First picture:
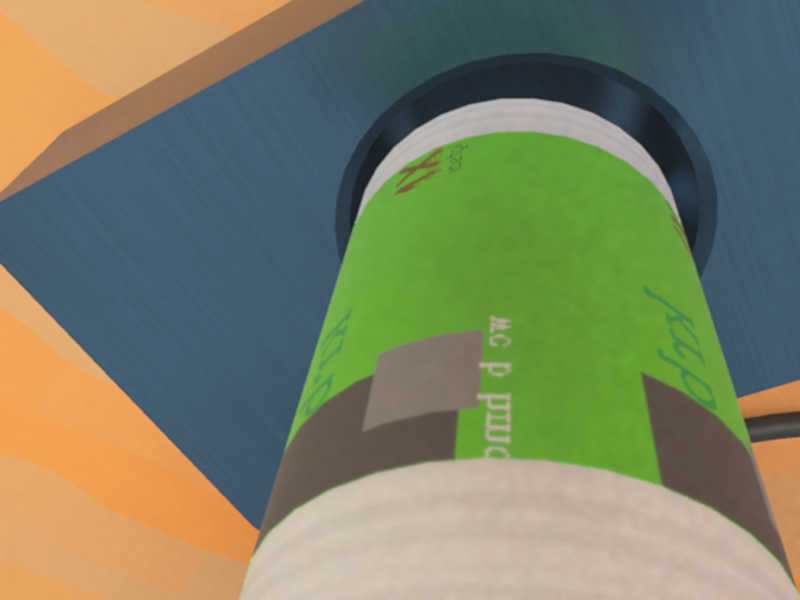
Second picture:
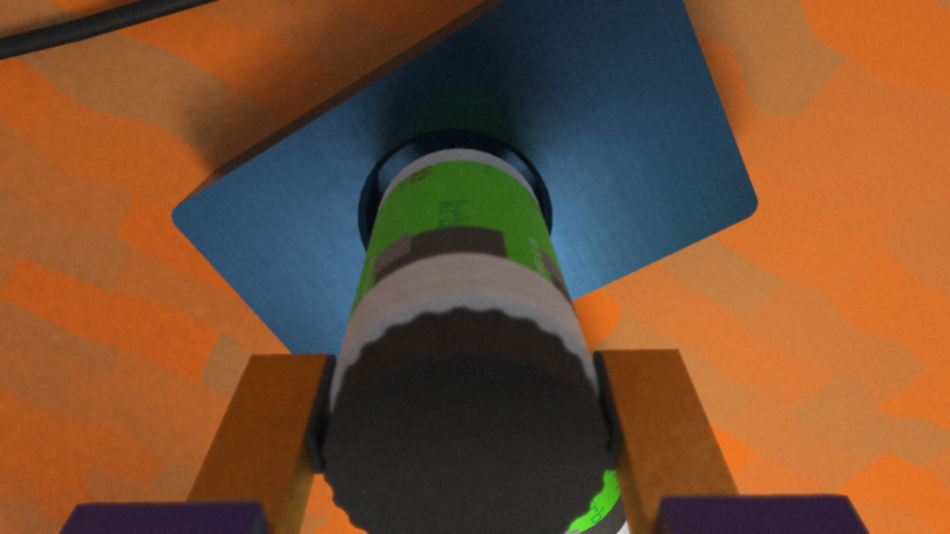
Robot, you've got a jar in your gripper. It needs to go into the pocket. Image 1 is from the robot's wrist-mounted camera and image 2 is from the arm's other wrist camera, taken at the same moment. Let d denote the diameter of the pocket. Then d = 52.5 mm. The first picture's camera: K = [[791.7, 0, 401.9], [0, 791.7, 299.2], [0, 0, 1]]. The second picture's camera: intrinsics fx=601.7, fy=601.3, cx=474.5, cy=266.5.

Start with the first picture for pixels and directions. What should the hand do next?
It's lined up and straight, so slide it straight in.
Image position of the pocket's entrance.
(520, 238)
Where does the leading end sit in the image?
(512, 241)
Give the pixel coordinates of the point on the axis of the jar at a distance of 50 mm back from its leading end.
(511, 513)
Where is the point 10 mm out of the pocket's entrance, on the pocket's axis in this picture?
(523, 276)
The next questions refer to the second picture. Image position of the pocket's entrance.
(455, 224)
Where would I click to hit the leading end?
(459, 225)
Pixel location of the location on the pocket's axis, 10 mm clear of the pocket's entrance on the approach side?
(454, 239)
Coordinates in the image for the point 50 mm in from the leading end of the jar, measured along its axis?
(462, 320)
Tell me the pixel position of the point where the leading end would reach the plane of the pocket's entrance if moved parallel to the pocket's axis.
(459, 224)
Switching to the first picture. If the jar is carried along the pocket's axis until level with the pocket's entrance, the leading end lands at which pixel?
(512, 238)
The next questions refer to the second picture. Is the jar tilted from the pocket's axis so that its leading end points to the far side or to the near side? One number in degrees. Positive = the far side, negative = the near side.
1
